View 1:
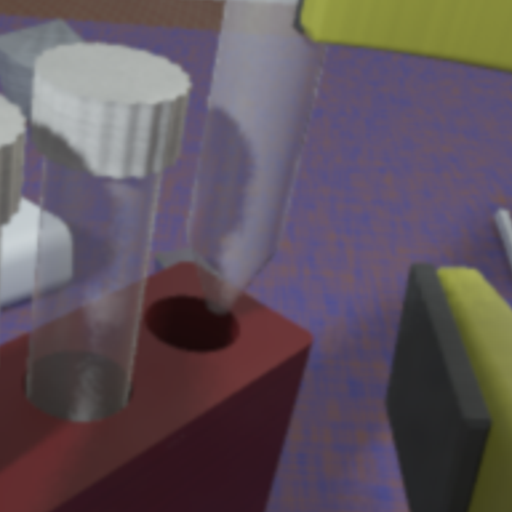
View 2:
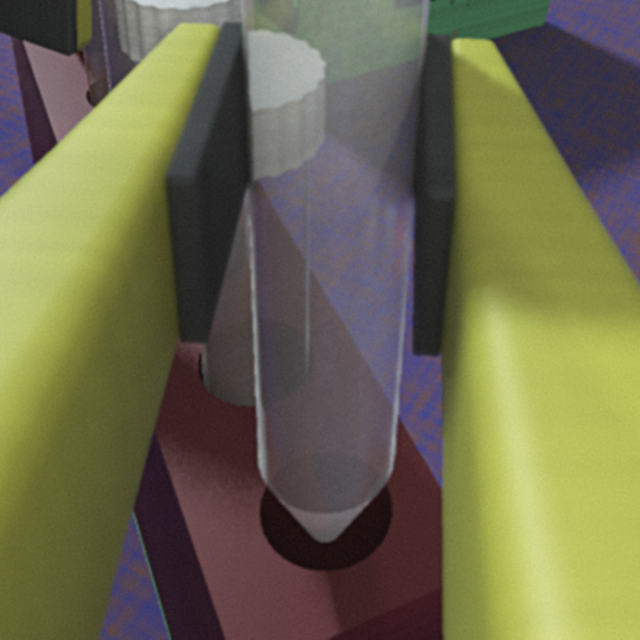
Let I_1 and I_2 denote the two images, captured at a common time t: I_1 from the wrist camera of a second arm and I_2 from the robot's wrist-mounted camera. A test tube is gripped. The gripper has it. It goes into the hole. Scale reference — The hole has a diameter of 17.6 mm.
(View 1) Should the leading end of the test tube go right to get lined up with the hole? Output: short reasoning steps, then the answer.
Leading end at (218, 306), hole at (192, 322)
Gap along the axis ≈ 2.9 mm
Pushed straight in, it lands at (216, 319)
Its miss has a component of 22.6 px right
Scale that way ≈ 5.51 px/mm
Offset = 22.6 / 5.51 = 4.1 mm
Final answer: no
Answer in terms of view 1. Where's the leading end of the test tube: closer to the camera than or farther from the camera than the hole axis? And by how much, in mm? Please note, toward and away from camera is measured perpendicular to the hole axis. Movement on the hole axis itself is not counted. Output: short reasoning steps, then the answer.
View 1: leading end at (218, 306), hole at (192, 322)
View 2: leading end at (325, 527), hole at (326, 508)
Let g be the gap along the axis, d the offset away from view 1's camera, and s the offset to the right in view 1
s ≈ 4.1 mm
In view 1 it looks 3.7 mm out along the axis: 0.82 g + 0.57 d - 0.01 s = 3.7
In view 2 it looks -0.1 mm across the axis (right is positive): 0.85 d - 0.53 s = -0.1
Solving: g = 2.9 mm, d = 2.4 mm
Final answer: 2.4 mm farther
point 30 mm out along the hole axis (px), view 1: (220, 174)
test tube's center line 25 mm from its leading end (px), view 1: (244, 184)
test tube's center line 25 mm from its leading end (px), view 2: (328, 392)
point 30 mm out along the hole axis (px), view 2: (329, 348)
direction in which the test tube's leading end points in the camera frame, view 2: [-0.05, 0.85, 0.52]
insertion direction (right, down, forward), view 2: [-0.05, 0.85, 0.52]
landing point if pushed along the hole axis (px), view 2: (325, 541)
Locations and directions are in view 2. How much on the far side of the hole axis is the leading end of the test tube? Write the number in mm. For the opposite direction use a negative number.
-4.8
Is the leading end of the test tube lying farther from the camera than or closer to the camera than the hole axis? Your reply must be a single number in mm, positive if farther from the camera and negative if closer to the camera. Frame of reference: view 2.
-4.8
